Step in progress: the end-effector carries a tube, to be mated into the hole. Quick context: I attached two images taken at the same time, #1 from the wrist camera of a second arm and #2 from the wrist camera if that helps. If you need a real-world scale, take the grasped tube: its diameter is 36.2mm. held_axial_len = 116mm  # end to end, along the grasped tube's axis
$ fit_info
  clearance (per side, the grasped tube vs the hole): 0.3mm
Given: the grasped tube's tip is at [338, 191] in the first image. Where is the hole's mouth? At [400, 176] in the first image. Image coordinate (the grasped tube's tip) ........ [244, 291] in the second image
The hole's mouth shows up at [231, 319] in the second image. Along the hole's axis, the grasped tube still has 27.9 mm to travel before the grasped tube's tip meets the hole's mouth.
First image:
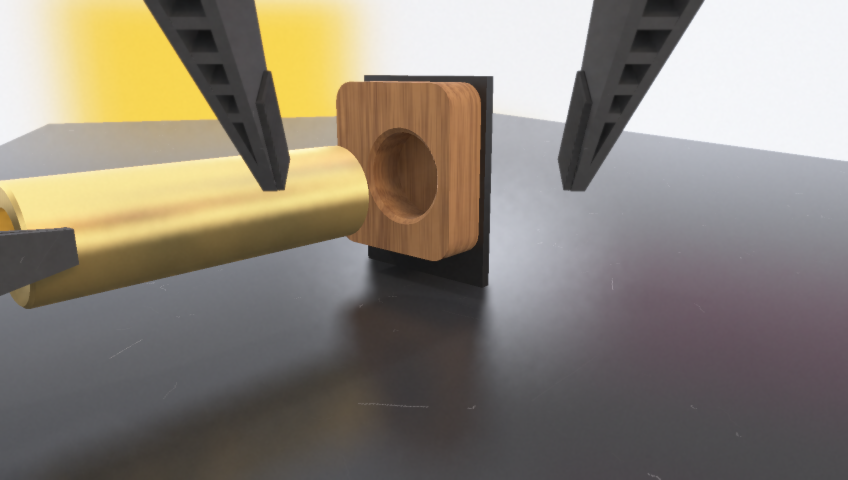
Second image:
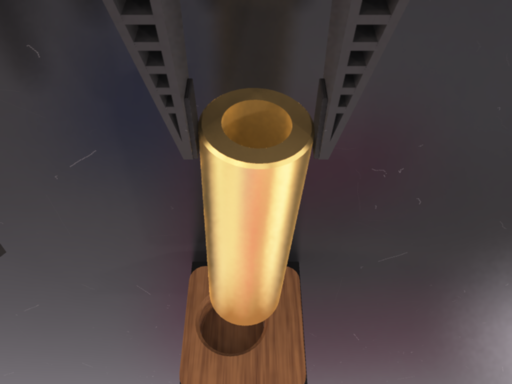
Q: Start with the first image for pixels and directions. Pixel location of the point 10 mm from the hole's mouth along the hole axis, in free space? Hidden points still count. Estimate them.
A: [384, 179]

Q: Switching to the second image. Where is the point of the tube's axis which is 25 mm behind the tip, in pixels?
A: [246, 267]

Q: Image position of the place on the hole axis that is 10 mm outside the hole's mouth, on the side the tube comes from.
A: [231, 312]

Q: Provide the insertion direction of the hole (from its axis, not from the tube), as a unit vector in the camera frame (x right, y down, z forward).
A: [0.00, 0.62, 0.78]

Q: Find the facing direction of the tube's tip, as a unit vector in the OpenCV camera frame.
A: [-0.05, 0.62, 0.78]

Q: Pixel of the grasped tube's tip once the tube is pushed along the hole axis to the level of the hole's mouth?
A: [245, 313]

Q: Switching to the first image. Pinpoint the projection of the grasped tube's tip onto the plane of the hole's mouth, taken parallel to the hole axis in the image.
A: [387, 182]

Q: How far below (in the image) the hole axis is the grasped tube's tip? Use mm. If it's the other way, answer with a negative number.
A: 1

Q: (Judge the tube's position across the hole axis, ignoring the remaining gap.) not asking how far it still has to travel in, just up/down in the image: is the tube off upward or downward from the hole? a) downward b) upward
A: a

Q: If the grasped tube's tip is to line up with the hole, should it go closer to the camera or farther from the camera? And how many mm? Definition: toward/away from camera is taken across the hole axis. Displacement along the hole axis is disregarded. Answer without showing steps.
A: 8 mm closer

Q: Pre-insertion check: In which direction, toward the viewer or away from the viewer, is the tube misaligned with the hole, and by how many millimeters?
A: Away from the viewer, 8 mm

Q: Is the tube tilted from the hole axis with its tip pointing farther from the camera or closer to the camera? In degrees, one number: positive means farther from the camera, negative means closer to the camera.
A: -2.9

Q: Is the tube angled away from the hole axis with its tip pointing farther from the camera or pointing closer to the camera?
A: Closer

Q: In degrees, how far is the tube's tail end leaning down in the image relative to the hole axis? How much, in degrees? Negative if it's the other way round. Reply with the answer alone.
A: -0.6

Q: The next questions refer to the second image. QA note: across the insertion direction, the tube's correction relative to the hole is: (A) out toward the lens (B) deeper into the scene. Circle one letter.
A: A

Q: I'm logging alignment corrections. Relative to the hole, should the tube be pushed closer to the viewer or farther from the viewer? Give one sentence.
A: It should be pushed closer to the viewer.
